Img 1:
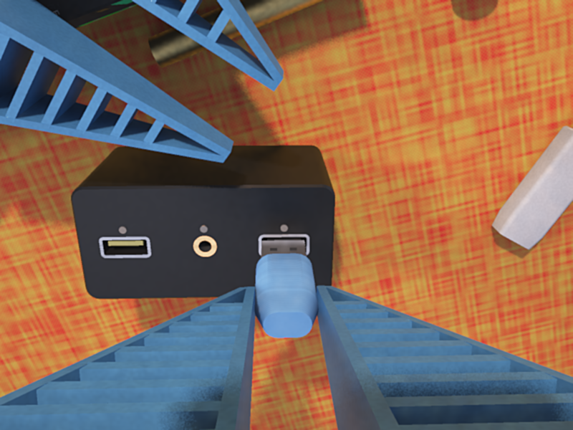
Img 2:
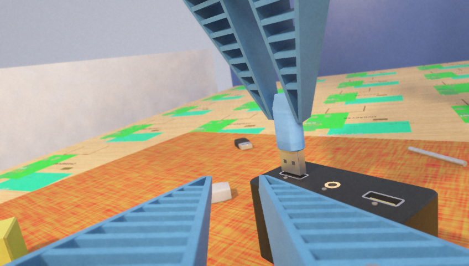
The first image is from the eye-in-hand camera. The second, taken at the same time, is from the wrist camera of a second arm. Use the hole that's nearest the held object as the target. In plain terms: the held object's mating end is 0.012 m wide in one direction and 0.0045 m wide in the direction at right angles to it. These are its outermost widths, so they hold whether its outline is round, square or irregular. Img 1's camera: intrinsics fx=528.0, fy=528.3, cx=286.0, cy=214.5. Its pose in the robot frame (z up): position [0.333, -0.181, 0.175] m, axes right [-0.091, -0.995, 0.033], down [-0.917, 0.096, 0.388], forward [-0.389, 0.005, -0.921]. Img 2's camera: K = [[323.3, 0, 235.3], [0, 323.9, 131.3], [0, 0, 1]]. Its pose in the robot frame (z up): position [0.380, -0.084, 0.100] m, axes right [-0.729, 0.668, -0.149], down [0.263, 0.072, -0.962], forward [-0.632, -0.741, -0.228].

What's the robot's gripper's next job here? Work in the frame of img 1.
It's lined up and straight, so guide it straight in.

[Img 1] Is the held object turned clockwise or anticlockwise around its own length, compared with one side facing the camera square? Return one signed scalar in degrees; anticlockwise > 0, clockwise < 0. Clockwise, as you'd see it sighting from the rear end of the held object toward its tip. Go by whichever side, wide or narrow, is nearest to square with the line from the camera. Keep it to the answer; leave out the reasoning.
-3.0
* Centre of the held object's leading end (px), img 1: (282, 247)
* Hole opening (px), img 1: (284, 245)
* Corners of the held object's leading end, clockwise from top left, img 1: (261, 240), (304, 239), (304, 254), (261, 254)
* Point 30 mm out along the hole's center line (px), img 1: (287, 302)
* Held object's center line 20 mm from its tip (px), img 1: (285, 283)
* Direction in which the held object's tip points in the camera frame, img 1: [-0.03, -0.39, 0.92]
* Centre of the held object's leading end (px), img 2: (293, 172)
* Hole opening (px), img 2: (293, 174)
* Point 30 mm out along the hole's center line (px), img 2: (286, 112)
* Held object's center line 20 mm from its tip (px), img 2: (289, 131)
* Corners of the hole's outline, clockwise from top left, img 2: (280, 173), (287, 169), (307, 175), (299, 178)
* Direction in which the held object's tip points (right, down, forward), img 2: [0.15, 0.96, 0.23]
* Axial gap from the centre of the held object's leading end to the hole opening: 1.2 mm
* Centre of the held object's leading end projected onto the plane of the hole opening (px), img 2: (294, 174)
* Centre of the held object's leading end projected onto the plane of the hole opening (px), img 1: (282, 245)

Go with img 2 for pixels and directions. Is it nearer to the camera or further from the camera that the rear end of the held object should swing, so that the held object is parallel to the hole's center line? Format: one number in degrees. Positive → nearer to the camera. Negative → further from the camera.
0.0
